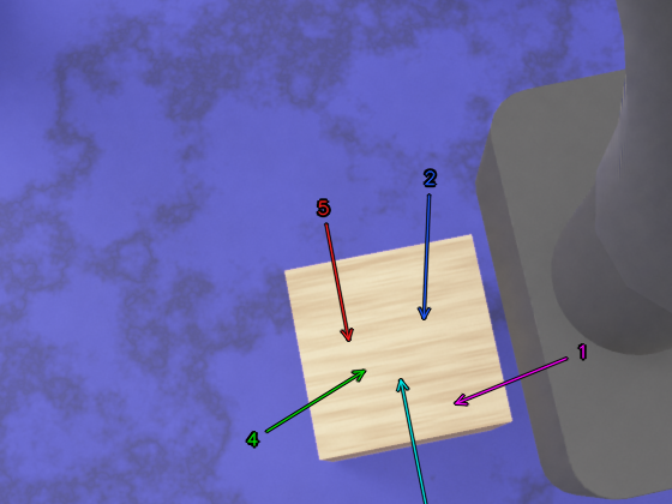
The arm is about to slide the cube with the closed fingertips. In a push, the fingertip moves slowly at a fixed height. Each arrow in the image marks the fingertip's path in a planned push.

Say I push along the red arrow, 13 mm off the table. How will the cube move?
It slides, and turns counterclockwise by about 10° (seen from above).
